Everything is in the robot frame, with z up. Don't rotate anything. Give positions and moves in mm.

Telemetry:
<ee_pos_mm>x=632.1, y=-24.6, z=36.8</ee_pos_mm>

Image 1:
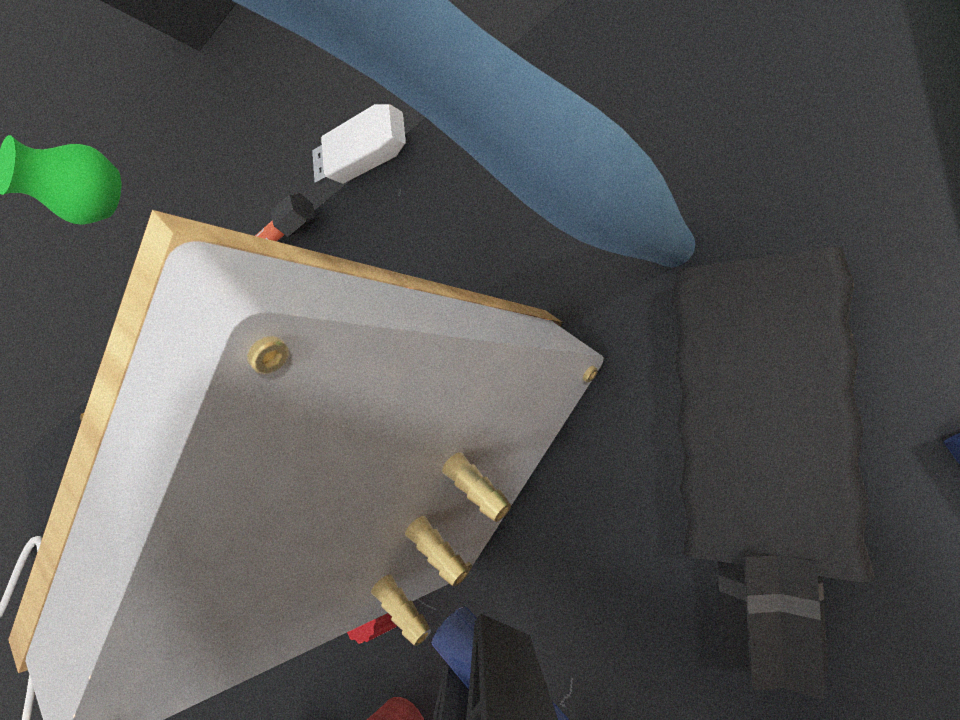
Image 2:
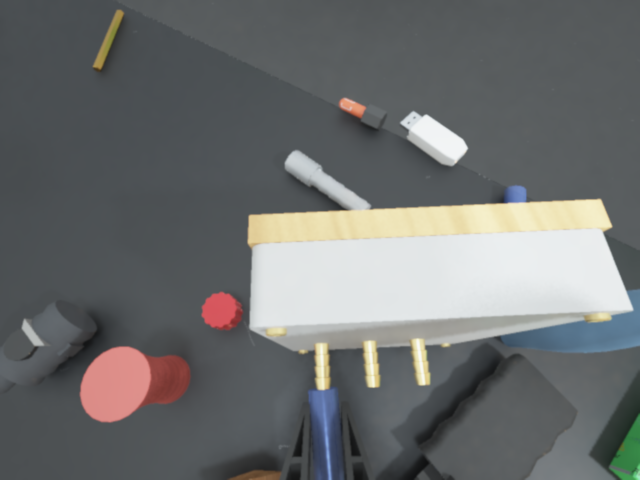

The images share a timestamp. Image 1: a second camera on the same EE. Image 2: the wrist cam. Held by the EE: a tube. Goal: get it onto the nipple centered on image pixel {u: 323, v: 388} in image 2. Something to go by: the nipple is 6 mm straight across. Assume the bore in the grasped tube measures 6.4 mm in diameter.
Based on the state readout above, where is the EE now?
x=632.1, y=-24.6, z=36.8
